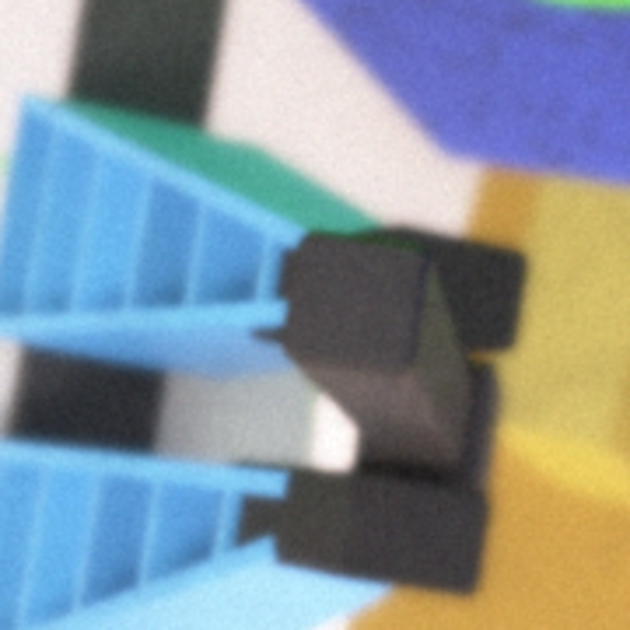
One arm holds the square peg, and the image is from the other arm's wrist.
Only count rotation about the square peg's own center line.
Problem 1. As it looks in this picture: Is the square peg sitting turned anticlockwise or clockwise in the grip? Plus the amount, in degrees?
0°
